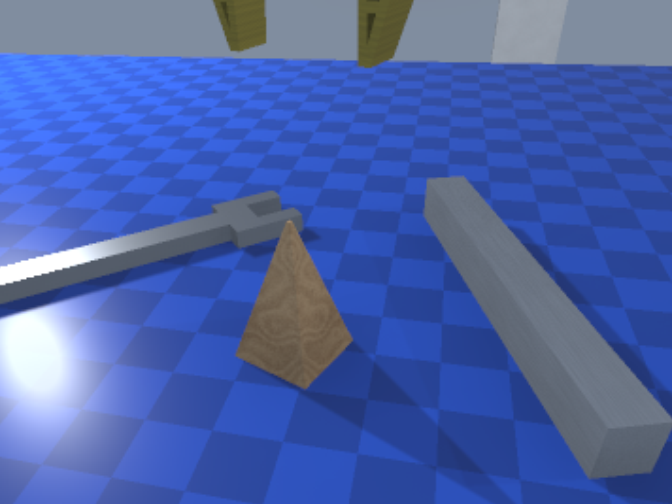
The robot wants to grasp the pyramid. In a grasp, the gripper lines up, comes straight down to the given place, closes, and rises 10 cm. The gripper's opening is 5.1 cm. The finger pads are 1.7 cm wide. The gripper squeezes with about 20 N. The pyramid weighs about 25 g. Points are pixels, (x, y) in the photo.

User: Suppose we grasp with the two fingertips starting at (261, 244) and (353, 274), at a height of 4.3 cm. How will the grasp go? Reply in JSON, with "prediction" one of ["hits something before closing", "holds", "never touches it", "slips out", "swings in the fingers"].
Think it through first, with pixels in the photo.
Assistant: Way in: clear.
The fingers overlap it by 1.2 cm from their tips.
Width at the pads: 1.6 cm
Once gripped, the pads press on it about 15° from head-on.
Weight: about 25 g
Center of mass: (293, 318), 0.7 cm horizontally from the middle of where it's gripped
The pads can hold that.
Answer: {"prediction": "holds"}
